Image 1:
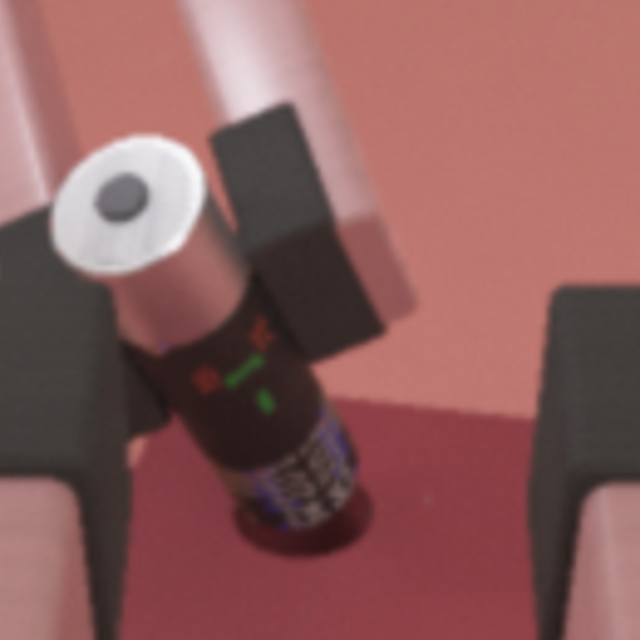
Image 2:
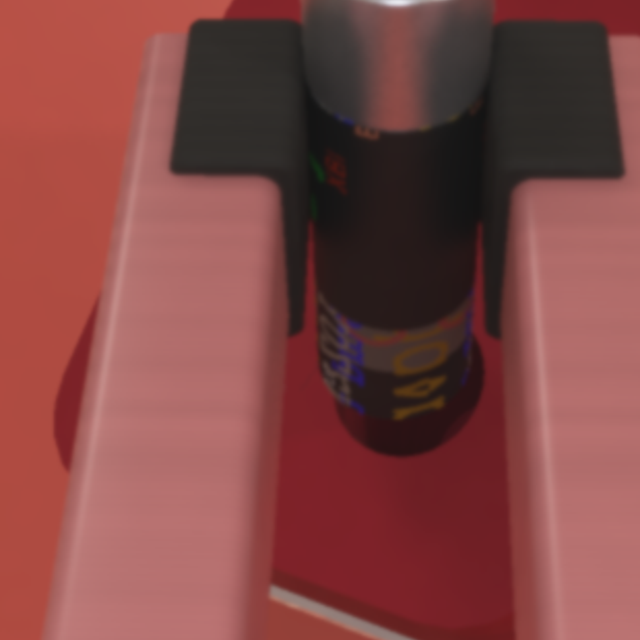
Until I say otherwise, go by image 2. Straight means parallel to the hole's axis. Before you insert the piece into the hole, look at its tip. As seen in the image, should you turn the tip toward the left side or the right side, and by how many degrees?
The right side, 19.3 degrees
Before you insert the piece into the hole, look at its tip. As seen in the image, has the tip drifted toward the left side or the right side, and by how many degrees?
The left side, 19.3 degrees
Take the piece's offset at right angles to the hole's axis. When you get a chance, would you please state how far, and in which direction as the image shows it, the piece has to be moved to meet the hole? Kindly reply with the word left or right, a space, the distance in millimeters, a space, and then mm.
left 0.6 mm
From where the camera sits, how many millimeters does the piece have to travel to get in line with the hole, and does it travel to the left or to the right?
0.6 mm, to the left
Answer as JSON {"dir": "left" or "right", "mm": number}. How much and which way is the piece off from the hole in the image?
{"dir": "right", "mm": 0.6}
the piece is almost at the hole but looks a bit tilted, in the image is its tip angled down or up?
its tip is angled down.
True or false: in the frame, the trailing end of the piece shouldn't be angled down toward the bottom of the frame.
False
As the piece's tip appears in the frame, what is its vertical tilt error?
Tip tilted down
